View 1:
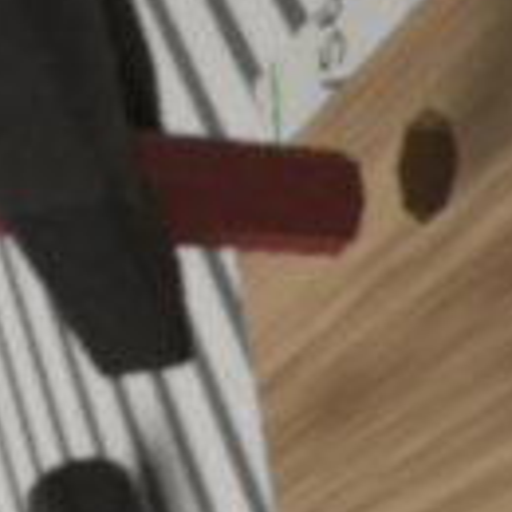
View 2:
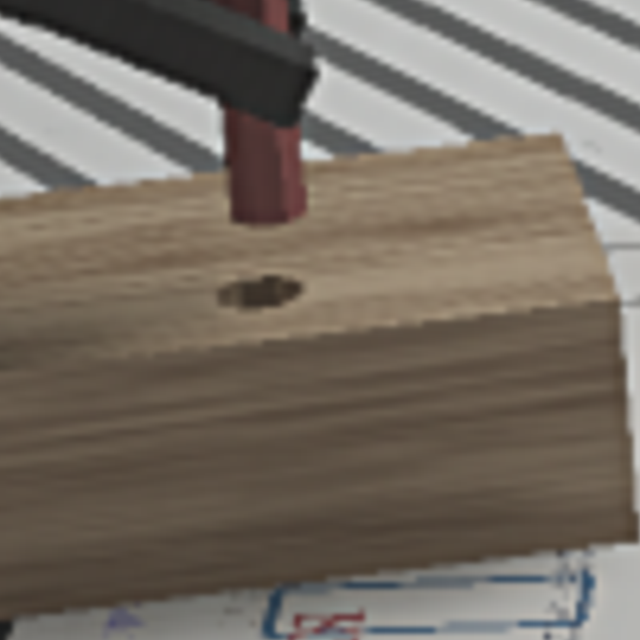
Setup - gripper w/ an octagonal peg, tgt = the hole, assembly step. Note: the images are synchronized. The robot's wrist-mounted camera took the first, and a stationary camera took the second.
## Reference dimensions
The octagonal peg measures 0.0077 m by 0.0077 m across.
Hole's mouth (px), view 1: [426, 165]
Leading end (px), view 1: [342, 204]
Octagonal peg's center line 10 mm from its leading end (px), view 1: [224, 193]
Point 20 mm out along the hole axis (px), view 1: [193, 142]
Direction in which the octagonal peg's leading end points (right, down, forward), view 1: [0.83, 0.02, 0.56]
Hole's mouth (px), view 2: [259, 293]
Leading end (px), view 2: [269, 214]
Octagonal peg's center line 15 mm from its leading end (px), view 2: [254, 75]
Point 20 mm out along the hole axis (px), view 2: [239, 107]
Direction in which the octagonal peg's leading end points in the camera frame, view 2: [0.08, 0.91, 0.40]
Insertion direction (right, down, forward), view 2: [0.08, 0.92, 0.39]
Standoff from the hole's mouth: 7.2 mm
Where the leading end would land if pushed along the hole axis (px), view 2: [276, 280]
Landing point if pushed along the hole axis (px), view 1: [421, 210]

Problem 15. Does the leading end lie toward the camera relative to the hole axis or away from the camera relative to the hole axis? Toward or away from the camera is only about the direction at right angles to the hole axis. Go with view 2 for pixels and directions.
Away
